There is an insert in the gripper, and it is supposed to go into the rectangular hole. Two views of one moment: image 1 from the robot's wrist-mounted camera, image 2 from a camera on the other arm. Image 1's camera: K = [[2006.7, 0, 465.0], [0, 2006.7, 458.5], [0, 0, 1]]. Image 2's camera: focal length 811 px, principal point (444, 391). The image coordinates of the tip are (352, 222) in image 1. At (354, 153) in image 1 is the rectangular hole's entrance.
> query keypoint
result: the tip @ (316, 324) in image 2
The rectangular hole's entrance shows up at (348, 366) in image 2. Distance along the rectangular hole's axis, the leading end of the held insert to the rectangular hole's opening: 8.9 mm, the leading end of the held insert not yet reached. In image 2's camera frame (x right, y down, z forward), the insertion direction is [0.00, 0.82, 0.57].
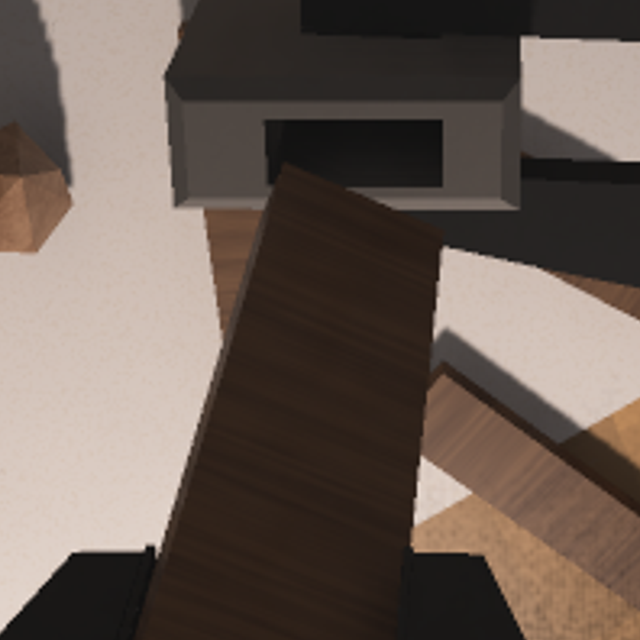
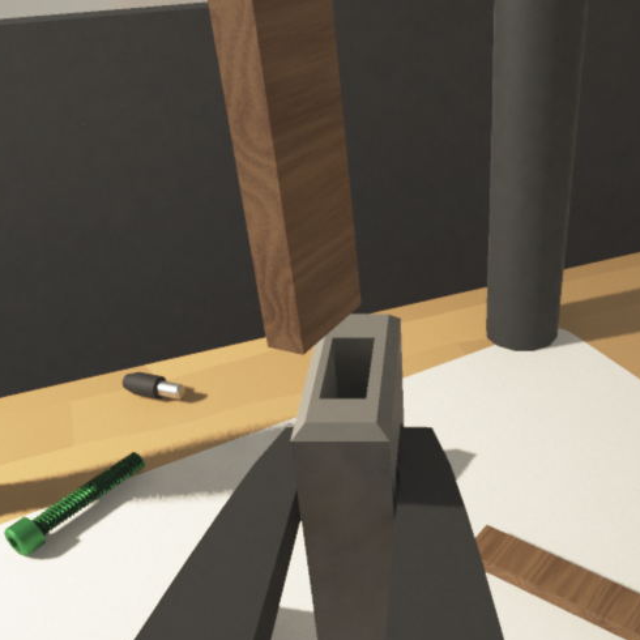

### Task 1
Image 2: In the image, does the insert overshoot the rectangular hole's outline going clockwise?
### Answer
Yes.
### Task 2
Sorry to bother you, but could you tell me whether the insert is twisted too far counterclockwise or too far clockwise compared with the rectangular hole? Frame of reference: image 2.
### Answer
Clockwise
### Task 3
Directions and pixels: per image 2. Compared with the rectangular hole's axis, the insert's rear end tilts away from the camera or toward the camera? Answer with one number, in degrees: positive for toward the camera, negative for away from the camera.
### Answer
-1
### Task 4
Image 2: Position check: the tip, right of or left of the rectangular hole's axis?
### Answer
left
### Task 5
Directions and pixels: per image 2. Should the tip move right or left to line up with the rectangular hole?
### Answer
right
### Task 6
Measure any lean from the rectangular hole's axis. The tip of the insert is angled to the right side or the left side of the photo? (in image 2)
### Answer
It is angled to the right side.
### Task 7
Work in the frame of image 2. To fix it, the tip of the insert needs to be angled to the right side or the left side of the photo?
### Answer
It needs to be angled to the left side.
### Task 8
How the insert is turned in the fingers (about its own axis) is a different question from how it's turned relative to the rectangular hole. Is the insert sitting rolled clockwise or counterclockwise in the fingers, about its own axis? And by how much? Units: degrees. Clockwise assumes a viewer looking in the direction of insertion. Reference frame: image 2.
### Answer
clockwise, 24 deg
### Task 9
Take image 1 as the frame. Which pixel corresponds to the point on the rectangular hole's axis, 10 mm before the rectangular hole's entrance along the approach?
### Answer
(348, 184)
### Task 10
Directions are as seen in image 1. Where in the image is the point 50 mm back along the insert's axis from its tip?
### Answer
(308, 442)
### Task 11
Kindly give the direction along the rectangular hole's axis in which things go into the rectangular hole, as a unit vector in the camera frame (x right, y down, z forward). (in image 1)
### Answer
[0.01, -0.48, 0.88]
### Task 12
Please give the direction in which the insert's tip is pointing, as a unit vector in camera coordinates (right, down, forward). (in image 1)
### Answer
[0.03, -0.51, 0.86]
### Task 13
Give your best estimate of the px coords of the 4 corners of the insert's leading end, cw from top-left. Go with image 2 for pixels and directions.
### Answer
(267, 347), (327, 298), (361, 304), (303, 355)
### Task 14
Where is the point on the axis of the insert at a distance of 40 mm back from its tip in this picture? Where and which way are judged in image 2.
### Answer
(285, 88)
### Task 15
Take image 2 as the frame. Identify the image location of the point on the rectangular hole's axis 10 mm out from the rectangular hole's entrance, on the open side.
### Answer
(344, 318)
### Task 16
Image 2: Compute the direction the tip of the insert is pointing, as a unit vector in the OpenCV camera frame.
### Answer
[0.03, 0.83, 0.55]
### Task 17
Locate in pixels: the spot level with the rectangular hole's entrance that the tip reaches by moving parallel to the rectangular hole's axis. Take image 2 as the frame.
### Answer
(320, 367)
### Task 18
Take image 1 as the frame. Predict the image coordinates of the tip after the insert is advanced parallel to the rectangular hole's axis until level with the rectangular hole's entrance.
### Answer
(357, 194)
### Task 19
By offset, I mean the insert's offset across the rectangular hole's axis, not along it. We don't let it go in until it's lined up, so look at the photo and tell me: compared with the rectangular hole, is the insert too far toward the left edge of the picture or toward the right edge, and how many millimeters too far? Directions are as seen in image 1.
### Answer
Toward the right edge, 1 mm
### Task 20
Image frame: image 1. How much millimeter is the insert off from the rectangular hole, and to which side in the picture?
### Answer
1 mm to the right
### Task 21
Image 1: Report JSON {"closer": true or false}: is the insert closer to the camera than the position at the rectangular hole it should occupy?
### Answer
{"closer": false}
